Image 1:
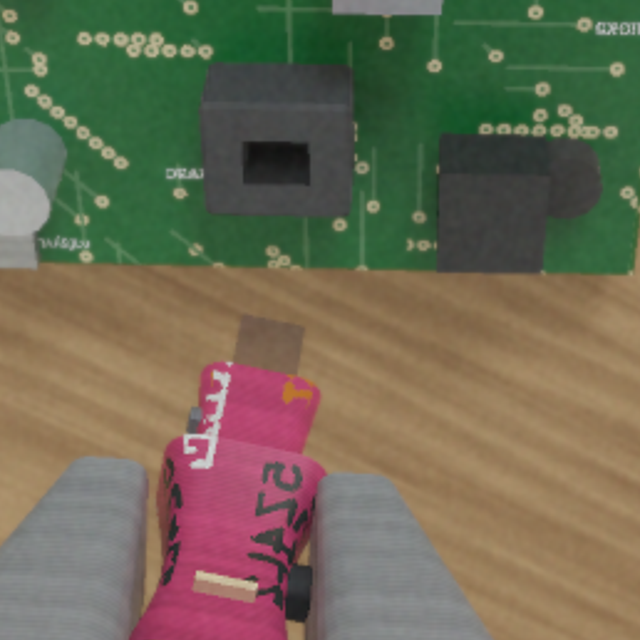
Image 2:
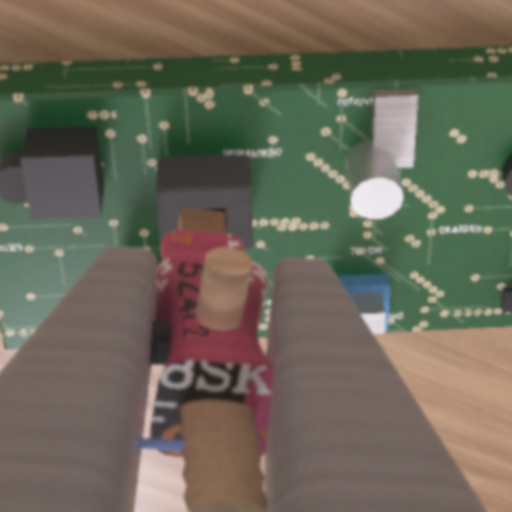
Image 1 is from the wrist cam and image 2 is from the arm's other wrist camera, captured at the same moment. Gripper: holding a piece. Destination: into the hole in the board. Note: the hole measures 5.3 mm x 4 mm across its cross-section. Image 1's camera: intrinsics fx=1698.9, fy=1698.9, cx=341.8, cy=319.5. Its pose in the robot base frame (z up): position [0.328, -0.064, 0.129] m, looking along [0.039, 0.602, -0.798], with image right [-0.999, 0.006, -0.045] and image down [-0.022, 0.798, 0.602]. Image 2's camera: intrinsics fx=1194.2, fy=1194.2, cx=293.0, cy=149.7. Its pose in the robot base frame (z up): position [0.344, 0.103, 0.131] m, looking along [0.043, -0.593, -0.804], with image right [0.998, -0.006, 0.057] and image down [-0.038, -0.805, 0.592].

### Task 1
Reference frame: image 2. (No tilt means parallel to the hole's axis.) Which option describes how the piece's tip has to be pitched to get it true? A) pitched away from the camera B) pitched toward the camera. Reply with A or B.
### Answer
B
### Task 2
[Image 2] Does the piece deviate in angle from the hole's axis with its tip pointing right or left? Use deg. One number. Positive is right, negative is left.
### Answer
-3
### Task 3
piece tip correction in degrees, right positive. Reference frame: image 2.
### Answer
3
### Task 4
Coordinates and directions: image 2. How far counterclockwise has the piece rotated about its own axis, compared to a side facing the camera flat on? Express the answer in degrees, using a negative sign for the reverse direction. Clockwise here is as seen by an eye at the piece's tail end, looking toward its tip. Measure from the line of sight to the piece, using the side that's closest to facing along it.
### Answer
-13
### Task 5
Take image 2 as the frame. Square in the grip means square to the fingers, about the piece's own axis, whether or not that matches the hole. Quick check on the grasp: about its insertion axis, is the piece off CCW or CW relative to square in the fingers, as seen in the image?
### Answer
CW
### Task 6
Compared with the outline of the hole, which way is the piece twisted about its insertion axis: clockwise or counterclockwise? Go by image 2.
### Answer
It's twisted clockwise.
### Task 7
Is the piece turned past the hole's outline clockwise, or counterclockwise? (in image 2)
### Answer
clockwise
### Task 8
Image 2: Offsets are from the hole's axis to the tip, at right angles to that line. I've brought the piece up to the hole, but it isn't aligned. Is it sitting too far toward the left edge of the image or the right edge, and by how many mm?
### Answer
The left edge, 0.6 mm
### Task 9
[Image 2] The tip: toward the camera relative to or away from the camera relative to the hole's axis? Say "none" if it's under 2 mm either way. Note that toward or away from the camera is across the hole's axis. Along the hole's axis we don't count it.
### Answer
toward
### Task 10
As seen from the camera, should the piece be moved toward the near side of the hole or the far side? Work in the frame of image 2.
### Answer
far
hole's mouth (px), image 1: (275, 163)
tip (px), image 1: (270, 334)
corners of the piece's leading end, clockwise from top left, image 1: (242, 312), (305, 325), (297, 356), (235, 343)
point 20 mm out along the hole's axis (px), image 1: (254, 315)
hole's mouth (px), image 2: (205, 221)
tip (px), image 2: (200, 222)
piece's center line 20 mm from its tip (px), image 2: (209, 327)
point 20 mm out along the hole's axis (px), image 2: (204, 335)
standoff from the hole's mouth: 10.7 mm
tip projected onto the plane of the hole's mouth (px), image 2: (200, 165)
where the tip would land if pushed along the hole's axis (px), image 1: (280, 255)
